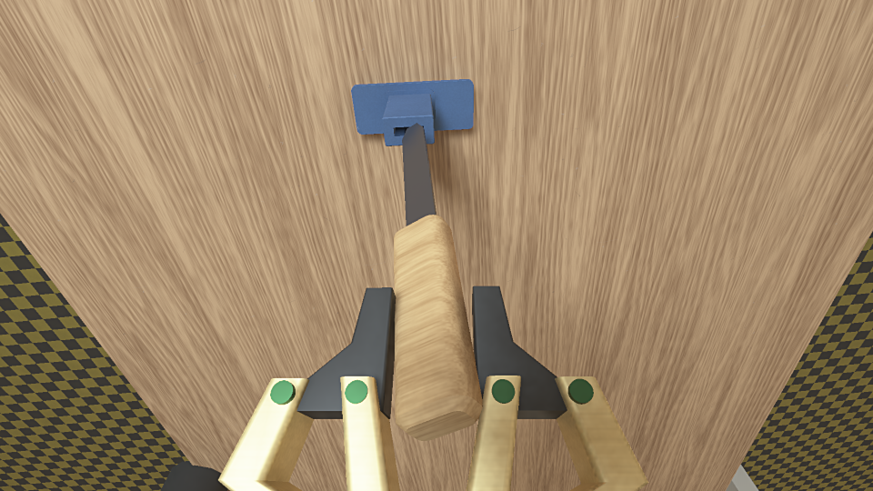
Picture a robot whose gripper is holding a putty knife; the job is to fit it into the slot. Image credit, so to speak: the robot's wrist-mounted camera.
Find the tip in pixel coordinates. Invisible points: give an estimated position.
[412, 126]
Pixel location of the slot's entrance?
[408, 131]
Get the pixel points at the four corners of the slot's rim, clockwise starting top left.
[393, 127], [423, 126], [424, 134], [394, 136]
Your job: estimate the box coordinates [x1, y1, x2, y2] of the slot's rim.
[393, 126, 424, 136]
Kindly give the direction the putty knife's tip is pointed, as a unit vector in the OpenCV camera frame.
[-0.09, -0.65, 0.75]
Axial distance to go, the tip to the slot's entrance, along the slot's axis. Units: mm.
1 mm
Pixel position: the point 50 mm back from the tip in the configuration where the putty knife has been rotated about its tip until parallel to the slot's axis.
[410, 168]
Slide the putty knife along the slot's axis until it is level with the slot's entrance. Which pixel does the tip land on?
[412, 125]
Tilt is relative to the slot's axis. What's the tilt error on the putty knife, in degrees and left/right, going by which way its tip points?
4° left
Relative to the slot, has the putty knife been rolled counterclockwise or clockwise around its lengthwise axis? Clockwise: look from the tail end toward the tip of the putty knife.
counterclockwise
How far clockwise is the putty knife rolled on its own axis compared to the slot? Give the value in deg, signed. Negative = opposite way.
-29
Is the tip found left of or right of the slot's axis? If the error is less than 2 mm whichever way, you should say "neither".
neither
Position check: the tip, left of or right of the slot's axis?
right
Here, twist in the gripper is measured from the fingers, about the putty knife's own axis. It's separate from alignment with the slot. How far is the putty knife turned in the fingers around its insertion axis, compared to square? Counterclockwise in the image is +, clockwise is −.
28°
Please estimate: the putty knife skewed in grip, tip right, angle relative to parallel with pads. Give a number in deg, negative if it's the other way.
-7
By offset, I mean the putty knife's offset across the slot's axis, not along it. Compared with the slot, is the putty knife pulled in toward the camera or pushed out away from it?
Pulled in
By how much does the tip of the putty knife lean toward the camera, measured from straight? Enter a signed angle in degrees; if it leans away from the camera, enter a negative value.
9°
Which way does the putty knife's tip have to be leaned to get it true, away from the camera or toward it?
Away
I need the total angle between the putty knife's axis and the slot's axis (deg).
10°
